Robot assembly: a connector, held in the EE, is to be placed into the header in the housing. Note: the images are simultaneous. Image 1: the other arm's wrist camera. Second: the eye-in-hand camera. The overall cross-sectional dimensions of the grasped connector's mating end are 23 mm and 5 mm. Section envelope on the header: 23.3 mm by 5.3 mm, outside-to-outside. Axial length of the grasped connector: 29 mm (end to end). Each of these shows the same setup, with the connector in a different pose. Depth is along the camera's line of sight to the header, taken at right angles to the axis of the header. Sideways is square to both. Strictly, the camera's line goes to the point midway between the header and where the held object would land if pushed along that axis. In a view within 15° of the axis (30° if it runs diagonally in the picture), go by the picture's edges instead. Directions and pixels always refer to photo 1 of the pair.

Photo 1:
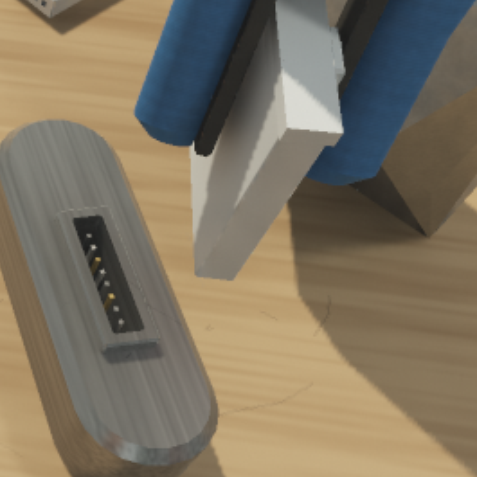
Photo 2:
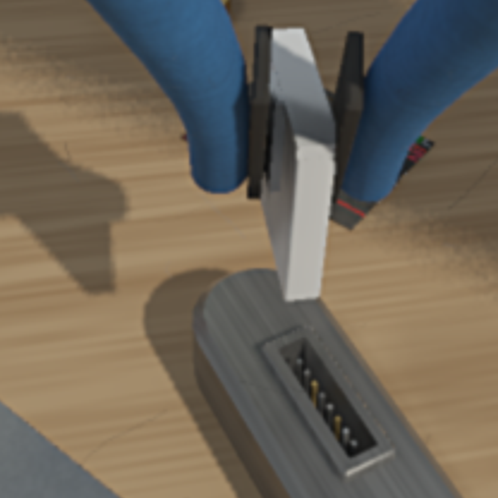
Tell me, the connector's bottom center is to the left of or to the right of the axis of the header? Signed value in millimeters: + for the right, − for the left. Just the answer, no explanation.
8.5
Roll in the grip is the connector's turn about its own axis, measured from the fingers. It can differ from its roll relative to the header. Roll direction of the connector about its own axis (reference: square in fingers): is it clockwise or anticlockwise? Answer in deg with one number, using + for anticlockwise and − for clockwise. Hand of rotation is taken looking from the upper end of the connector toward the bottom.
12
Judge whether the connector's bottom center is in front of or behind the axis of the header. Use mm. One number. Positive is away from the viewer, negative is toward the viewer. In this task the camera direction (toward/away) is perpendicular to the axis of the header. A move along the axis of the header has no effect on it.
-5.3
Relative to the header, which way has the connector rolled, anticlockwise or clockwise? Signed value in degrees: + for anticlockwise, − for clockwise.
-18
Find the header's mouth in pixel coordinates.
[107, 272]
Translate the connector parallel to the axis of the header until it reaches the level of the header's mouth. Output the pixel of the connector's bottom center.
[143, 318]

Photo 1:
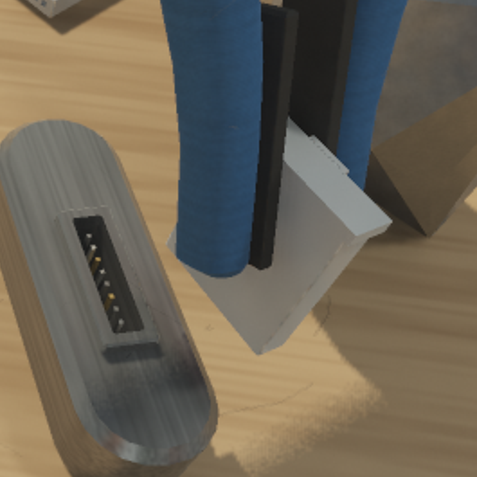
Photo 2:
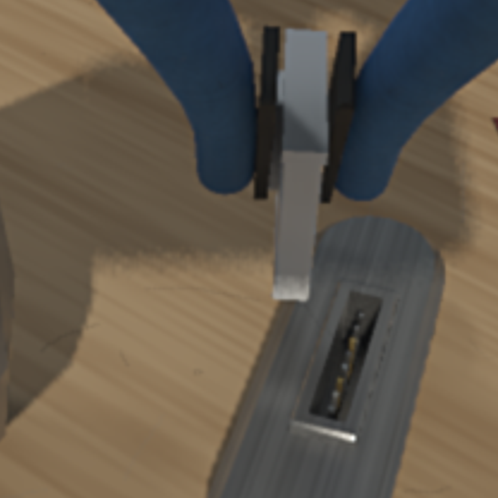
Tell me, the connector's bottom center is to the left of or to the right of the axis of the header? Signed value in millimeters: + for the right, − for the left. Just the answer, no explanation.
16.6
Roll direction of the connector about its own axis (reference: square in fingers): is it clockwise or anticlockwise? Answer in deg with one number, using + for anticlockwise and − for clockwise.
0
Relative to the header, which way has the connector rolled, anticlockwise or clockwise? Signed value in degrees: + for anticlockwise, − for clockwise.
15
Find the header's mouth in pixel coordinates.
[107, 272]
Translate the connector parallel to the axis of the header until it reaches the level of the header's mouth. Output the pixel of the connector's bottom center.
[202, 320]

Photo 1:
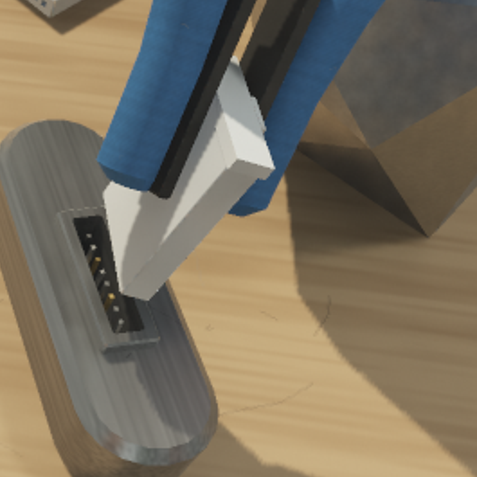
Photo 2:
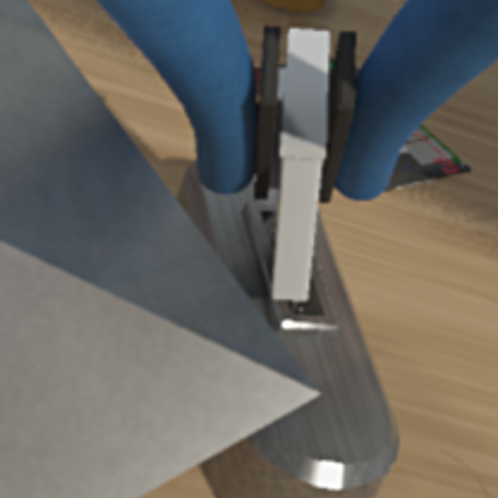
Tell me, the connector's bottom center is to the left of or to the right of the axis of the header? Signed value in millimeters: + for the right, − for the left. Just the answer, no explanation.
0.4
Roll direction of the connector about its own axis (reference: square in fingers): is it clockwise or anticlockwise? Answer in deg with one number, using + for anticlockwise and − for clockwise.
-2
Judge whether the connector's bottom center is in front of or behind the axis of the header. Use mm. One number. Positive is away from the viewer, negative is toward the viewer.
2.4
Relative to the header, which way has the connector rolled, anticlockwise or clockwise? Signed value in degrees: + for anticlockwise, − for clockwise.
-14
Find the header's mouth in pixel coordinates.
[107, 272]
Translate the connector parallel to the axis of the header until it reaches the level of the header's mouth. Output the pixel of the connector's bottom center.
[115, 263]

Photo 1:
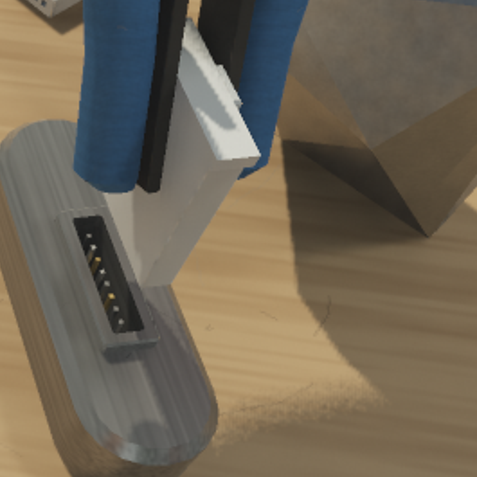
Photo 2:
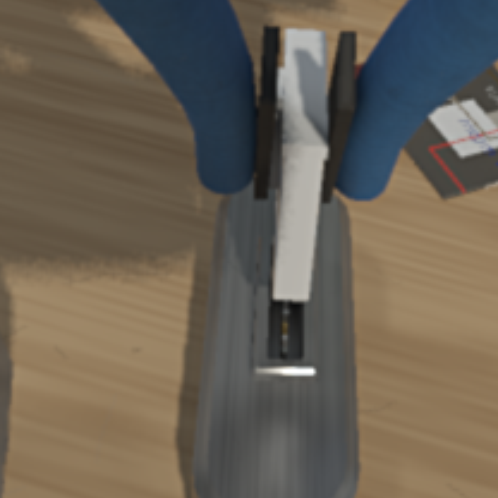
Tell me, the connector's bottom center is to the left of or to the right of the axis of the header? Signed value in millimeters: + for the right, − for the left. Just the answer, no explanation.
0.0
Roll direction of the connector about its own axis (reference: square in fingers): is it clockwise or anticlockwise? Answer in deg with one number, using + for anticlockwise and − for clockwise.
0
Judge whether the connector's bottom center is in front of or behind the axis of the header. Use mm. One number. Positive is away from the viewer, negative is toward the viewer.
0.0
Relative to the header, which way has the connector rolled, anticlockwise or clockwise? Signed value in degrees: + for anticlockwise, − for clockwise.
0
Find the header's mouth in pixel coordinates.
[107, 272]
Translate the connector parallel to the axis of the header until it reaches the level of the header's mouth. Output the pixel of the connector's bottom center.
[107, 272]

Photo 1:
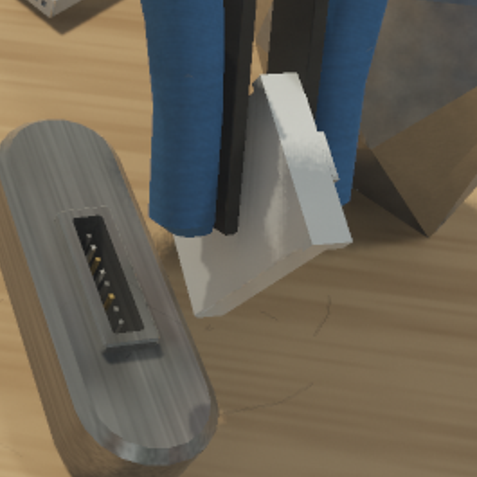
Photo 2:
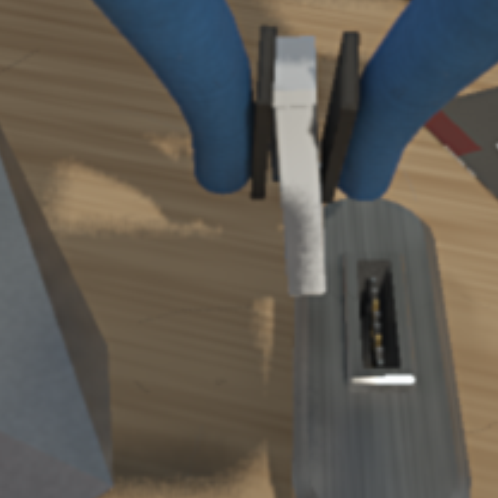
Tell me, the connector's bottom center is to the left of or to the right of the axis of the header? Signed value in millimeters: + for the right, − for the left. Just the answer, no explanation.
9.4
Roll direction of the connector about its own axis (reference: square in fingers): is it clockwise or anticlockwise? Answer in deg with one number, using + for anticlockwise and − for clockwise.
-1
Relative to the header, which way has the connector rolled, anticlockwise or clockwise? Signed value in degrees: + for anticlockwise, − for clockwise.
0
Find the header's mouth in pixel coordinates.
[107, 272]
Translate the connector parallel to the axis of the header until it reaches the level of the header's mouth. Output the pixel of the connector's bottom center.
[172, 277]

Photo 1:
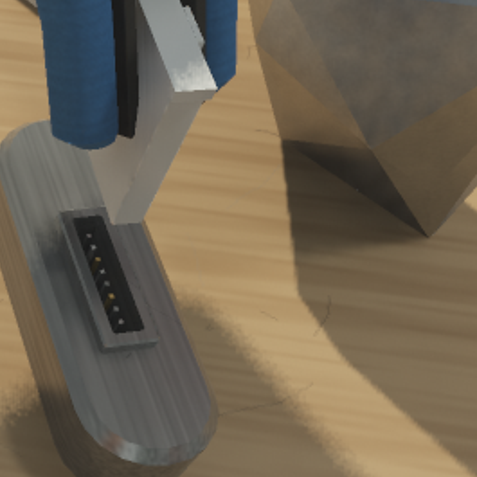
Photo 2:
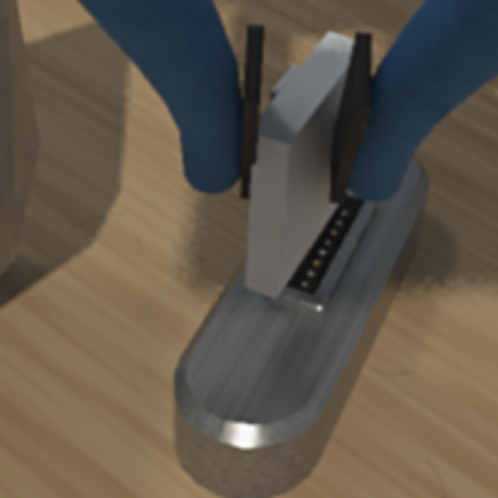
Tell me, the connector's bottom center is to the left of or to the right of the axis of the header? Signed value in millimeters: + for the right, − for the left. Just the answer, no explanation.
-7.0
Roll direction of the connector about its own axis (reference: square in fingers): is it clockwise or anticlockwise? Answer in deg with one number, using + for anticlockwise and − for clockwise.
-25
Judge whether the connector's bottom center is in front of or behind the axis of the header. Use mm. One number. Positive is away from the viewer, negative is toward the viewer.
10.6
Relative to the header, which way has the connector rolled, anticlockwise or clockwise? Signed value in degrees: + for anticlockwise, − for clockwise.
-3
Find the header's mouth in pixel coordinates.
[107, 272]
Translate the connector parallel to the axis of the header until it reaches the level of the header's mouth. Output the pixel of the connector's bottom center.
[88, 211]
